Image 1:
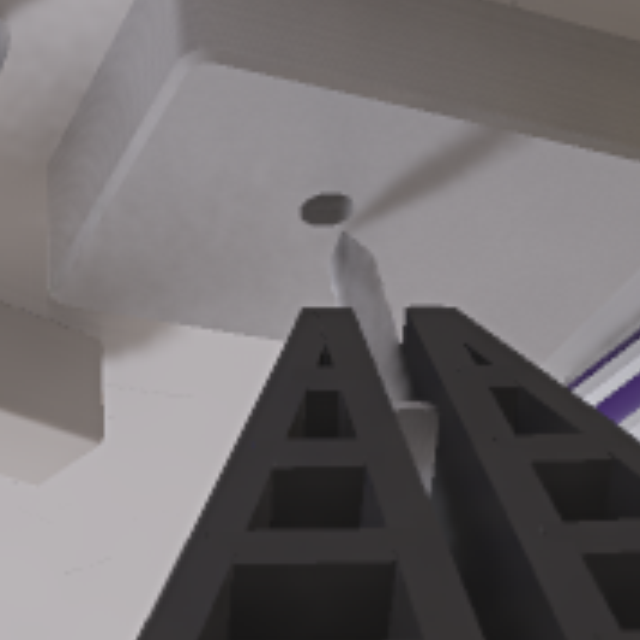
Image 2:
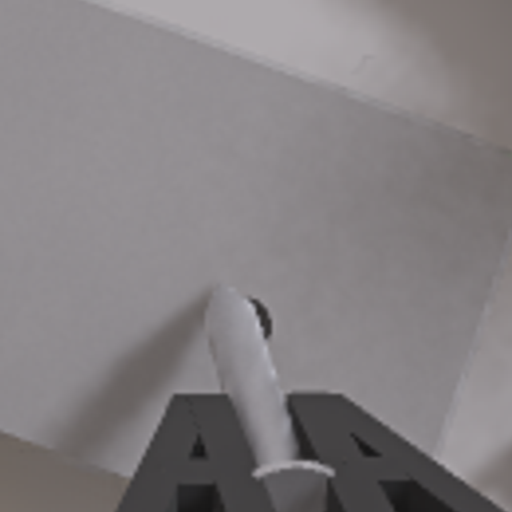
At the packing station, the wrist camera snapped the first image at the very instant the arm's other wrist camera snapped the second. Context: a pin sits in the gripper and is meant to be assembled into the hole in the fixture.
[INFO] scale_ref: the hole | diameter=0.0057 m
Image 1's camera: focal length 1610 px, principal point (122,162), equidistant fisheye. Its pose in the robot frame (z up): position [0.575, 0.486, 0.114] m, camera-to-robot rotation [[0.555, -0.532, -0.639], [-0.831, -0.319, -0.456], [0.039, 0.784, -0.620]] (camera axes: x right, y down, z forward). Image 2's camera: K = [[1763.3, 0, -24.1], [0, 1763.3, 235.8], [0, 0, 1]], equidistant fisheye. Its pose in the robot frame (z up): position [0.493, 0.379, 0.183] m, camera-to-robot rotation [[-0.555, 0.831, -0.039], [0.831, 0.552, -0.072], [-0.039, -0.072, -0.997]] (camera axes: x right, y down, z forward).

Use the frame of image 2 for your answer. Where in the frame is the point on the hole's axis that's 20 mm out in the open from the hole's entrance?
(268,321)
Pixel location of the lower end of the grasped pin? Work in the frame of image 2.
(220,284)
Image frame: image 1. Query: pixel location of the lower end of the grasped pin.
(343,234)
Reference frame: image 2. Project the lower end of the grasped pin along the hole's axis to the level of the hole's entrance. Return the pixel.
(220,285)
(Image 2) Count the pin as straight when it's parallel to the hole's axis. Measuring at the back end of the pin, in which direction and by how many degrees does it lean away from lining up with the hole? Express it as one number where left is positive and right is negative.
-2°
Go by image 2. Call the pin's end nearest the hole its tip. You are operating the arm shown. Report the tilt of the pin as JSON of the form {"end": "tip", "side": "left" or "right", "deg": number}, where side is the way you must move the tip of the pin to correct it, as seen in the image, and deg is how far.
{"end": "tip", "side": "right", "deg": 2}
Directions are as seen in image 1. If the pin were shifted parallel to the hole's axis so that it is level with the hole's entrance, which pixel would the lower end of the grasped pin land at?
(342,232)
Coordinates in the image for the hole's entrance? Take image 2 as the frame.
(241,326)
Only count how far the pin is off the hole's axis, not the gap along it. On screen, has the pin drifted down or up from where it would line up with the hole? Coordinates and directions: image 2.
Up
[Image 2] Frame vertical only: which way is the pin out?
Toward the top
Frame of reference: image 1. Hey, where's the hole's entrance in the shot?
(327,210)
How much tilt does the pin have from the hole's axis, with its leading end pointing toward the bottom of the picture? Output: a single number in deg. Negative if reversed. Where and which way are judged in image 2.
-28
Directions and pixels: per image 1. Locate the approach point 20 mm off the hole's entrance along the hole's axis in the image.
(350,379)
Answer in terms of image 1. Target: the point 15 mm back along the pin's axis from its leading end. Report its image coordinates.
(362,304)
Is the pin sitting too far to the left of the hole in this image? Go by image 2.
Yes
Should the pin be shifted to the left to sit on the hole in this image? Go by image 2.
No
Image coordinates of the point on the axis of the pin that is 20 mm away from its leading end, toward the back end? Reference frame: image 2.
(249,386)
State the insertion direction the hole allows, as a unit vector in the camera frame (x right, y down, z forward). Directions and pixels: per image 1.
[-0.04, -0.78, 0.62]
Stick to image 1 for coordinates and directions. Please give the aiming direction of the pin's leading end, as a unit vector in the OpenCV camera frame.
[0.00, -0.40, 0.92]
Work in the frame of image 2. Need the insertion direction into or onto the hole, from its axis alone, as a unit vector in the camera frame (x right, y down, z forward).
[0.04, 0.07, 1.00]
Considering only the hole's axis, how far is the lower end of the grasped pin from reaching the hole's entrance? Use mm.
0.3 mm
